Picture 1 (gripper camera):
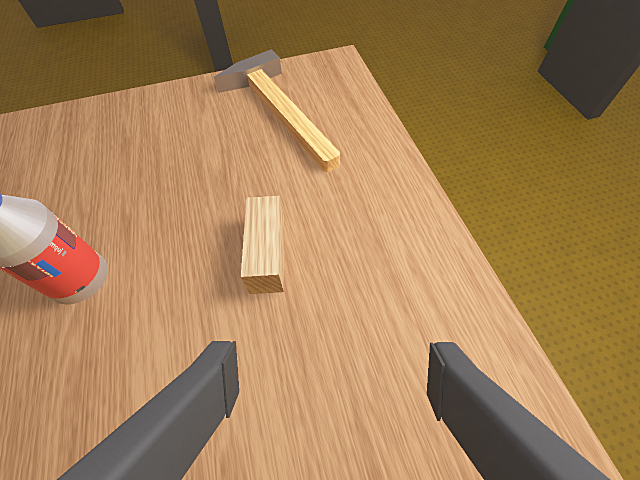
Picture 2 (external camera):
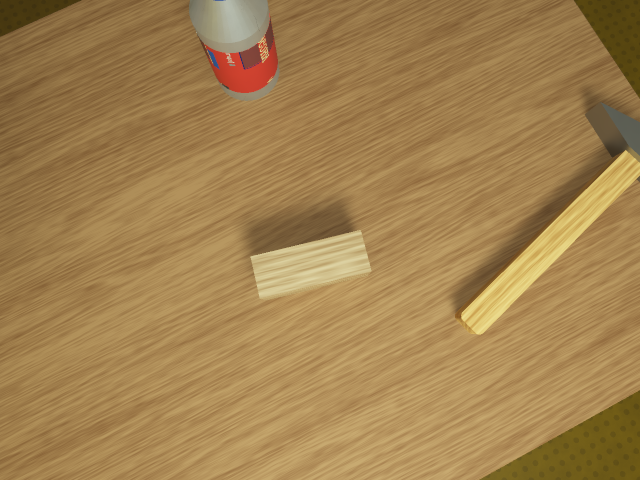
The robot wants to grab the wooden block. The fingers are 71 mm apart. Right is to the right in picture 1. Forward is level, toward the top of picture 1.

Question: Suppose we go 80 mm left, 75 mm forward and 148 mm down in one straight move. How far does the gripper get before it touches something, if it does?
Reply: All the way
